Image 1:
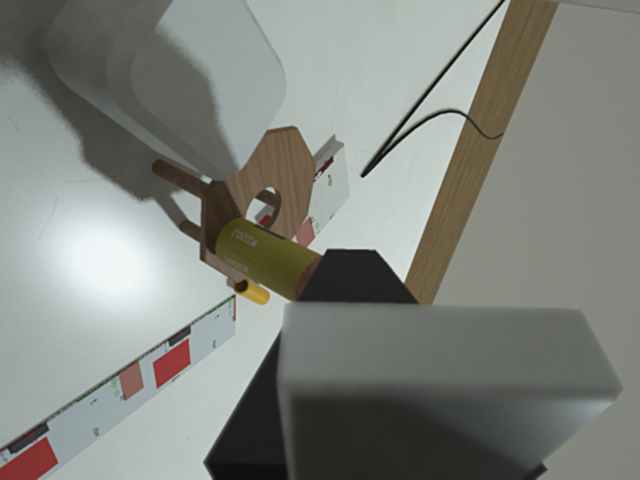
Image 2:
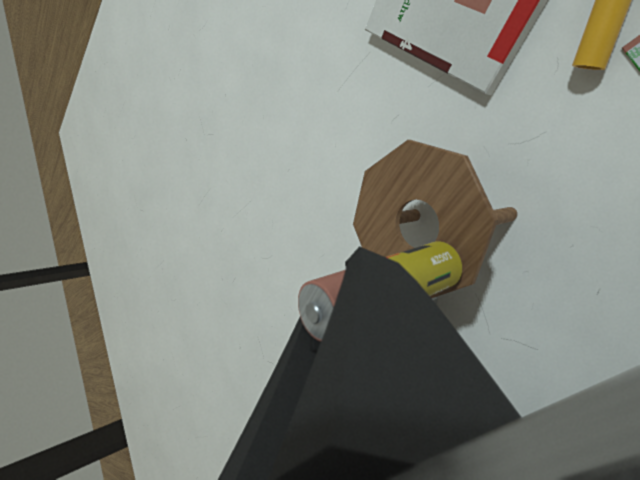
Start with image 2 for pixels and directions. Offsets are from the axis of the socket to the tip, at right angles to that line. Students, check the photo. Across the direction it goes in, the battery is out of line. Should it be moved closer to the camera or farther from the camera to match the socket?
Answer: Farther
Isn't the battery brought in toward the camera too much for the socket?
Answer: Yes
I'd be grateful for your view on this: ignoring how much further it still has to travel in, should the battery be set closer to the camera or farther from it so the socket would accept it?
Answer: farther
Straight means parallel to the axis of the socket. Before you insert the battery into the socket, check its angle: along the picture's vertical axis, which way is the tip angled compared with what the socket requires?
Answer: Up
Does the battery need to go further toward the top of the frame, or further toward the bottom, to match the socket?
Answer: Further toward the top
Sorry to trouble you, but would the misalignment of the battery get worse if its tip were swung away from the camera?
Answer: No
